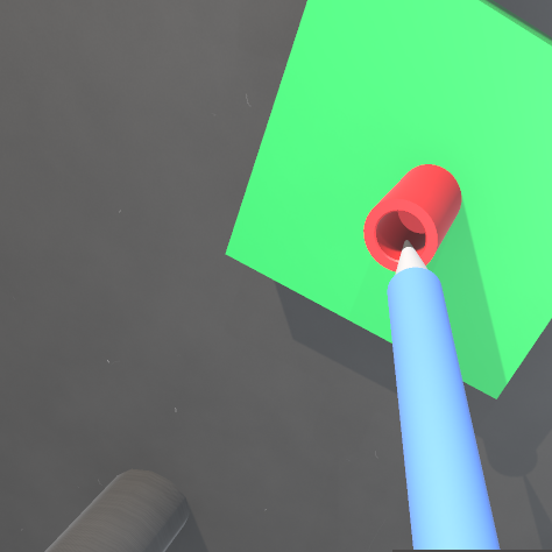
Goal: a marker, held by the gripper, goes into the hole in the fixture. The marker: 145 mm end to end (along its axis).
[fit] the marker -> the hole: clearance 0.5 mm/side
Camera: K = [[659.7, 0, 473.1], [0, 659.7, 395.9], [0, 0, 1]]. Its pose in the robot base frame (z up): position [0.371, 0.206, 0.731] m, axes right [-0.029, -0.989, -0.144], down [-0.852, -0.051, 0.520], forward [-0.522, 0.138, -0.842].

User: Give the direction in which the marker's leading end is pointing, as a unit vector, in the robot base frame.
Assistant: [0.17, 0.29, -0.94]
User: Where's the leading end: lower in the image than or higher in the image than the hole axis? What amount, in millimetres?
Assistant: 0 mm
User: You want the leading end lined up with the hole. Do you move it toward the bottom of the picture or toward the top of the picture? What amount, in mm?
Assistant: 0 mm
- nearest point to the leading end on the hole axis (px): [395, 243]
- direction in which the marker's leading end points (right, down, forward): [-0.15, -0.65, 0.75]
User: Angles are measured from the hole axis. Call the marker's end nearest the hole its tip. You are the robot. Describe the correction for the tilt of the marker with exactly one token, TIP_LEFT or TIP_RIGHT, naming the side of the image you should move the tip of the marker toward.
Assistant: TIP_RIGHT
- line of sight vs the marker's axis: 28 deg
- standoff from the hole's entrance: 6 mm
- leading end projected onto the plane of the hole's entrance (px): [411, 236]
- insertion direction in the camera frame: [0.14, -0.52, 0.84]
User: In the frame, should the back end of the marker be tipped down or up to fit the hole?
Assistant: up
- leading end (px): [406, 242]
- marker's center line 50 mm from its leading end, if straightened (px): [357, 311]
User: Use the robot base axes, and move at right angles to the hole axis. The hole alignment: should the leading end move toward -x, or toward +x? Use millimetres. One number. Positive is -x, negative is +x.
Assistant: 0
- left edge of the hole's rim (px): [375, 235]
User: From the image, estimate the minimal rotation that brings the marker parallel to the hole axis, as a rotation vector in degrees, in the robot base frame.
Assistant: [-17, 10, 0]
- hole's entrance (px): [400, 237]
